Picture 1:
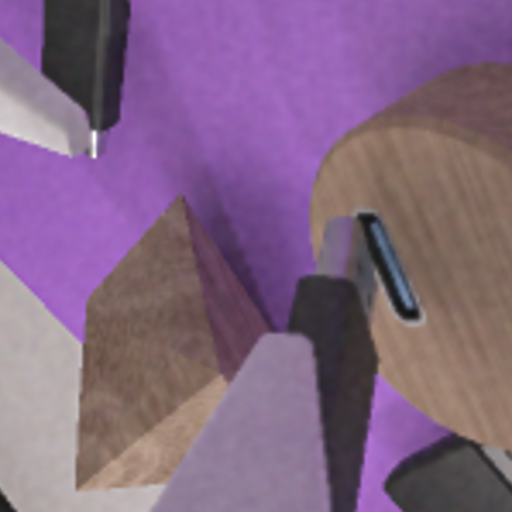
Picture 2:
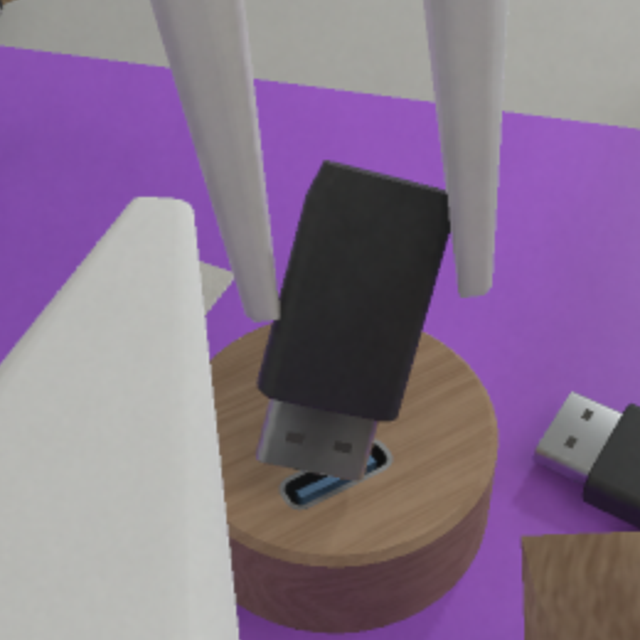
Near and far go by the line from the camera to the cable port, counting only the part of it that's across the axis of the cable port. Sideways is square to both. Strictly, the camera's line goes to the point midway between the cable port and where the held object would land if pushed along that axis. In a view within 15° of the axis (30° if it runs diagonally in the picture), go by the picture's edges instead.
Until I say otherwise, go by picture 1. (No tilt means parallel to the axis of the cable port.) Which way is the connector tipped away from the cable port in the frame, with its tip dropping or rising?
rising

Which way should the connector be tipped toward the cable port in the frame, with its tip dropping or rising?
dropping

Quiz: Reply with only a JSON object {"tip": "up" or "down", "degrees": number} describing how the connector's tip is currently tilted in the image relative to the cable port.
{"tip": "up", "degrees": 33}

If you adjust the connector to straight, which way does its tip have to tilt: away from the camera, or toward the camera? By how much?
Toward the camera, 6 degrees

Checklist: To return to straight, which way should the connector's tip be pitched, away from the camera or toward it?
The tip should be pitched 6° toward the camera.

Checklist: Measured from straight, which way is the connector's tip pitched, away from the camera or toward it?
The tip is pitched 6° away from the camera.

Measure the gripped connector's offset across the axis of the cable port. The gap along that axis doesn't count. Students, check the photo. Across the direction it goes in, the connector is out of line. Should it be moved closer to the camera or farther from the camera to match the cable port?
Farther

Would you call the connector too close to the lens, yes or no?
Yes

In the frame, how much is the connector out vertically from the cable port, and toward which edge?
4.9 mm, toward the top edge

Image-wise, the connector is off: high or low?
High

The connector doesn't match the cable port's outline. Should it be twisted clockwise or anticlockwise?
anticlockwise

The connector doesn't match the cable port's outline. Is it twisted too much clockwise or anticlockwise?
clockwise
